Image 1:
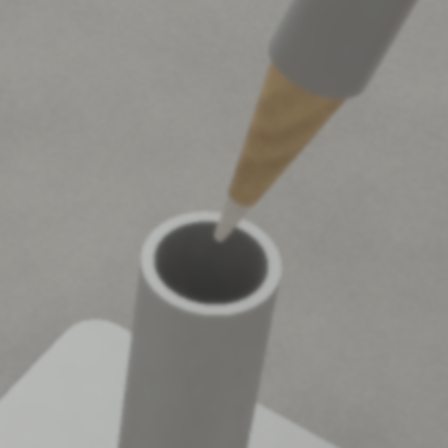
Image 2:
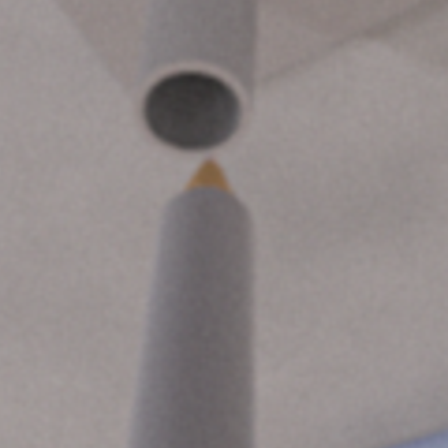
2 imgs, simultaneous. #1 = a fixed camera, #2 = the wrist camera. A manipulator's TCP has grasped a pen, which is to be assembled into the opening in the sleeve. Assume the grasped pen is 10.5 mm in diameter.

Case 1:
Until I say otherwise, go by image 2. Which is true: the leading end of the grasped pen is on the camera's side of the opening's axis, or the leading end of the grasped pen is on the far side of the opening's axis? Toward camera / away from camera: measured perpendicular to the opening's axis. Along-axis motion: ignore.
Far side
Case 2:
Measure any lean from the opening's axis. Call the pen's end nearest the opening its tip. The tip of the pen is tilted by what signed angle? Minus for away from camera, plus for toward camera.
-18°
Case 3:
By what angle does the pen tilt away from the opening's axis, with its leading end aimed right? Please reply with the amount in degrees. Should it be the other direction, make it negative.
0
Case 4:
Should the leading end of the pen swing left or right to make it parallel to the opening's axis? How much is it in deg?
0 degrees
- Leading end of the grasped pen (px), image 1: (218, 237)
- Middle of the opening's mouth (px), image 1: (210, 262)
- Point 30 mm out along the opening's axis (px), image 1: (241, 66)
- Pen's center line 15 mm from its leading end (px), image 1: (277, 135)
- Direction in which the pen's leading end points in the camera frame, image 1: [-0.21, 0.67, 0.71]
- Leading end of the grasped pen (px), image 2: (211, 156)
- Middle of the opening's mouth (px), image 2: (192, 111)
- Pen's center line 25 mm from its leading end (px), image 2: (205, 232)
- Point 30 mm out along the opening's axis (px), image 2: (176, 270)
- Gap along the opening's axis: 7 mm
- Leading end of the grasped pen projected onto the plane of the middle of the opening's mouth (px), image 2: (214, 120)
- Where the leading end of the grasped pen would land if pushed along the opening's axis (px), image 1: (211, 282)
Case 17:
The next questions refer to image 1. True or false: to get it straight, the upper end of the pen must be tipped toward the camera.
True
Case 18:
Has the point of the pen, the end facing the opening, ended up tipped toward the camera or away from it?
Toward the camera
